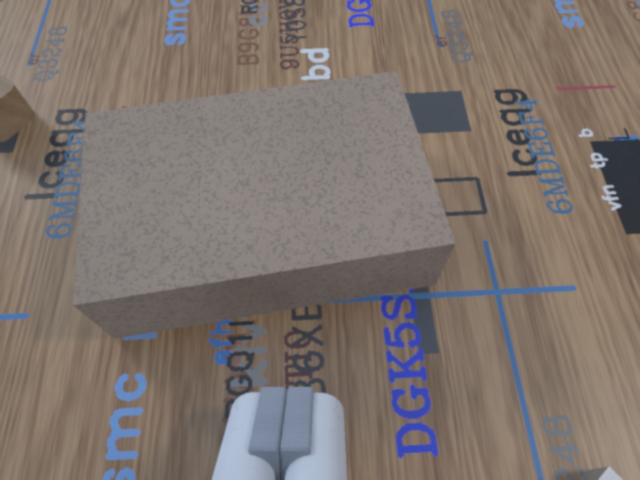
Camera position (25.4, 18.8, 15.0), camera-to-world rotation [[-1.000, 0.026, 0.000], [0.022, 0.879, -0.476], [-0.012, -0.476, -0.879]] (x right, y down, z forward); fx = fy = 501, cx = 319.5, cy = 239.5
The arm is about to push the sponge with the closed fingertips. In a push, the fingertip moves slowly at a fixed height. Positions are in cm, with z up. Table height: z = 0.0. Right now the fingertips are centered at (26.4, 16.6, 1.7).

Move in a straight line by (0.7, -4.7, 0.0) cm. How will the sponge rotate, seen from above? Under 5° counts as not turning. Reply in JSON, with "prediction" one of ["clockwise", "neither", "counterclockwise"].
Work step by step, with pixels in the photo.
The push goes from (287, 411) to (267, 248).
In the photo, it goes mostly up.
The center of mass is at (261, 199). Projected to the push's height, it's at (260, 194).
The push's line passes through the center of mass.
Pushing up, through the center of mass, slides it with almost no turn.
Answer: {"prediction": "neither"}

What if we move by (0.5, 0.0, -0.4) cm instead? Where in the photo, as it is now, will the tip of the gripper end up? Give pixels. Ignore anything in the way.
(270, 414)

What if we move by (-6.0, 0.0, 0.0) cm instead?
(525, 405)
